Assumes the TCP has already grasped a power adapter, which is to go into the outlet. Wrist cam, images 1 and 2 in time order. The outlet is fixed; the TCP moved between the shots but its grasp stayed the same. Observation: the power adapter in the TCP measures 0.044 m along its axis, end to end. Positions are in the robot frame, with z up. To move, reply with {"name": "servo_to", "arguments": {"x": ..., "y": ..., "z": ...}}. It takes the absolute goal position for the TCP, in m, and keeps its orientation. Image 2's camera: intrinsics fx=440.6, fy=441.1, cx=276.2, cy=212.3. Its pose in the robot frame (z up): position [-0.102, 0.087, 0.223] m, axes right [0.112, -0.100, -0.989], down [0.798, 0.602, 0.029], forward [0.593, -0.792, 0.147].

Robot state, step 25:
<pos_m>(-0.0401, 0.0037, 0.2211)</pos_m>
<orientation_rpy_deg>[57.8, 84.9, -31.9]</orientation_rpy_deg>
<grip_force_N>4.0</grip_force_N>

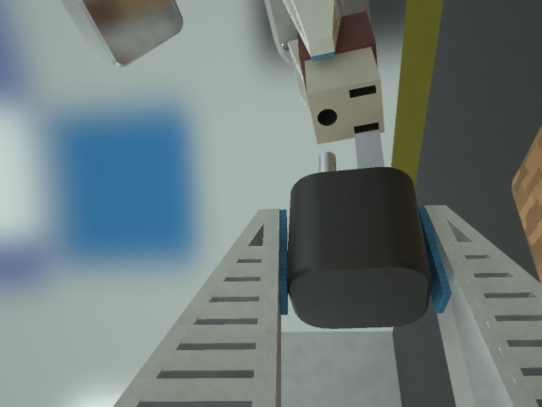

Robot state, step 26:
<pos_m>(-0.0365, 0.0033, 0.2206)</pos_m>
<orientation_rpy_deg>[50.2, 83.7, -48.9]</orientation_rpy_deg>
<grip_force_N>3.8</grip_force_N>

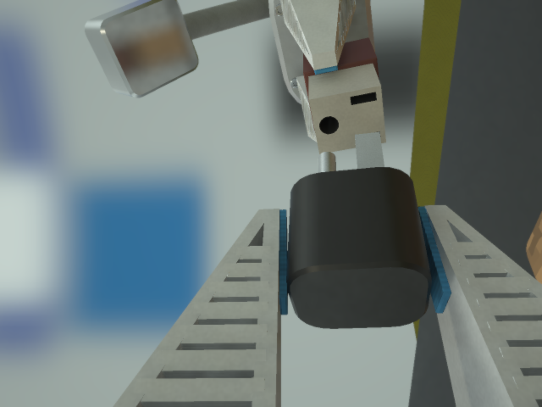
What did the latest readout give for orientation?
[50.2, 83.7, -48.9]
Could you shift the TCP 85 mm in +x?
{"name": "servo_to", "arguments": {"x": 0.0485, "y": 0.0033, "z": 0.2206}}
